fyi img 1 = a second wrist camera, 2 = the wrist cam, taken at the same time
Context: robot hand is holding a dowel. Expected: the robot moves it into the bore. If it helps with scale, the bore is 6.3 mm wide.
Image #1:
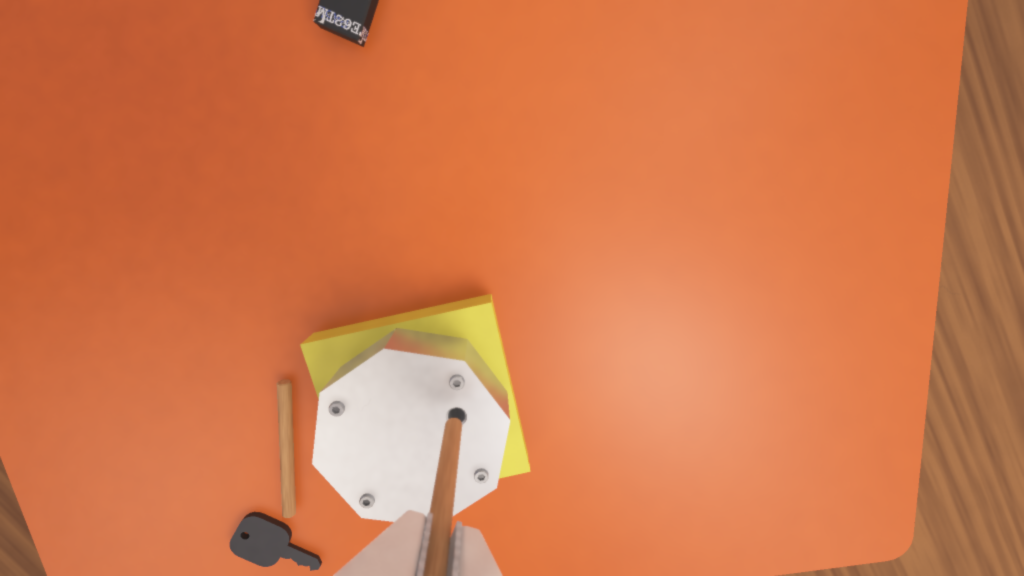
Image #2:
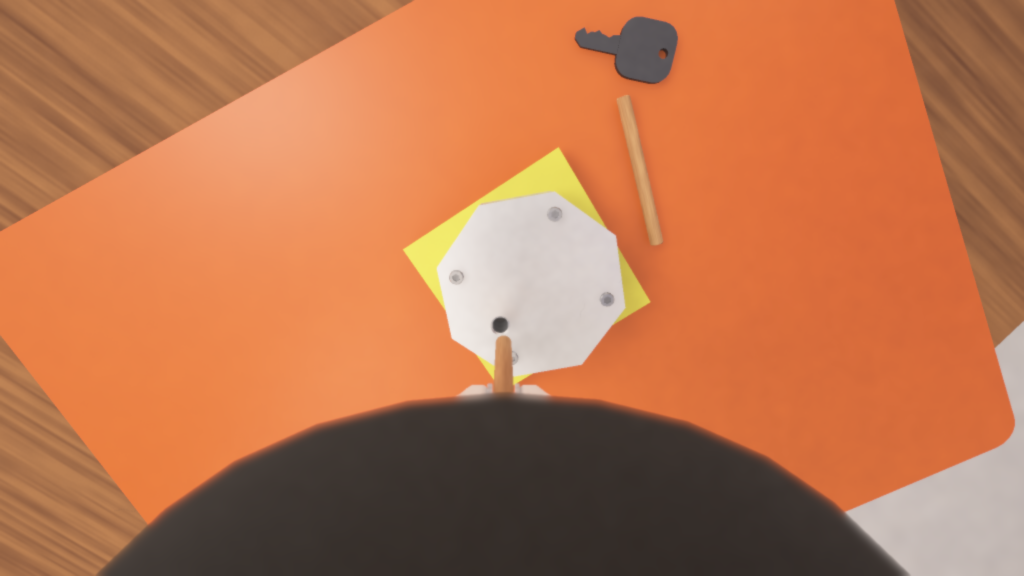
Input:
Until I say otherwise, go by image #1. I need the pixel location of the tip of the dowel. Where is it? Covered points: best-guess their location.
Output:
(453, 425)
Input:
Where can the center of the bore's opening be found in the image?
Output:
(456, 416)
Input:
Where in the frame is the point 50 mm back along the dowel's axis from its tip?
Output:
(437, 536)
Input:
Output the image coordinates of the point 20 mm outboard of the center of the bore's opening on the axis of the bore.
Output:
(452, 448)
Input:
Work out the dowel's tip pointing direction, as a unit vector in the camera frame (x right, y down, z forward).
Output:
[-0.05, -0.22, 0.97]
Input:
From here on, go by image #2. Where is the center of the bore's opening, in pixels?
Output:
(500, 325)
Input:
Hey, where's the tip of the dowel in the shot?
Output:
(503, 342)
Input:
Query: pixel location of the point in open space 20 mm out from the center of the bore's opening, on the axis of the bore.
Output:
(500, 342)
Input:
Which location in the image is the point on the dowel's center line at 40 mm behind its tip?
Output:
(503, 389)
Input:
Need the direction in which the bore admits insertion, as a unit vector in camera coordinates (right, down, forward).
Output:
[-0.02, -0.21, 0.98]
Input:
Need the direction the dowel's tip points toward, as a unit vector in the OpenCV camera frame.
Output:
[-0.02, -0.21, 0.98]
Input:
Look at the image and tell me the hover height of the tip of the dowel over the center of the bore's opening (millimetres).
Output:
11 mm
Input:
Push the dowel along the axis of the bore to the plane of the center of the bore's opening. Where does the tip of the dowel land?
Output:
(503, 332)
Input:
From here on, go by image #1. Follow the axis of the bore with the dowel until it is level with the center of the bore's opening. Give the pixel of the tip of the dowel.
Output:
(456, 408)
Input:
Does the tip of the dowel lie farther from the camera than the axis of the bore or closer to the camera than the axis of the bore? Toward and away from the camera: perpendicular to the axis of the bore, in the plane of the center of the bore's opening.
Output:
Closer
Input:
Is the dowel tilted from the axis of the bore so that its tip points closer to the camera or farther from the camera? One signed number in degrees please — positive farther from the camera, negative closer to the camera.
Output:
0
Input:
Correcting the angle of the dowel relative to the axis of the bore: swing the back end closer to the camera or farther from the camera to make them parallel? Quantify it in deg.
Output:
0 degrees
